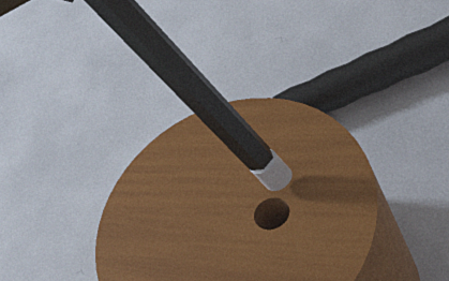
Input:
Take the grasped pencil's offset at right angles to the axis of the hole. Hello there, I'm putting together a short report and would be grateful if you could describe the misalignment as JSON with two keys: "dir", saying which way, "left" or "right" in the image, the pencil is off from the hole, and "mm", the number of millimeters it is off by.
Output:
{"dir": "right", "mm": 7}
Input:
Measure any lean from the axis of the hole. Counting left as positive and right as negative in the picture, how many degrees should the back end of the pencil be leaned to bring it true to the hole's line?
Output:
-7°
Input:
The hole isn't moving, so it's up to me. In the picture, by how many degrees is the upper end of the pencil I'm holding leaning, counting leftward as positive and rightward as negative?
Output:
7°
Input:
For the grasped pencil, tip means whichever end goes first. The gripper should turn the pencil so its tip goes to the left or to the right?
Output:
So the tip goes to the left.
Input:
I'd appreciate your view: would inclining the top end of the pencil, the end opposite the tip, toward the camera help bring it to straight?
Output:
Yes
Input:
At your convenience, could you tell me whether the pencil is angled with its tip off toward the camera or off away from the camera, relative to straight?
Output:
Toward
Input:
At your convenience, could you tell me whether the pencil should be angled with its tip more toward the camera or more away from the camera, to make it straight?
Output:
Away
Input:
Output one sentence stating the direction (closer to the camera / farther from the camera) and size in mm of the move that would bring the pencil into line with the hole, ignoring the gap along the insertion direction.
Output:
Move it 5 mm closer to the camera.
